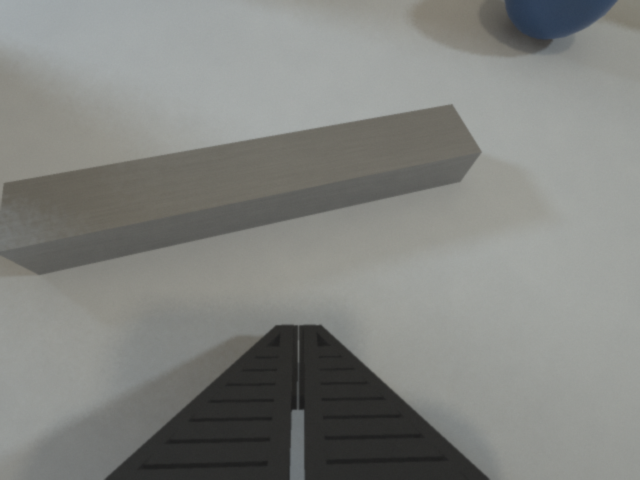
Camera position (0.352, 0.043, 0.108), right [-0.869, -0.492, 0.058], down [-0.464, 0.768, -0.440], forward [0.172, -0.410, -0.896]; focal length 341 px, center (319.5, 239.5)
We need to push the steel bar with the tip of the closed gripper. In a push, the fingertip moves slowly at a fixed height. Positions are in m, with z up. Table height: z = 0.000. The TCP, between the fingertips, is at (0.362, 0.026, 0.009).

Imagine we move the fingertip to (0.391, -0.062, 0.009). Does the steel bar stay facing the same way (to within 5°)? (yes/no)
no
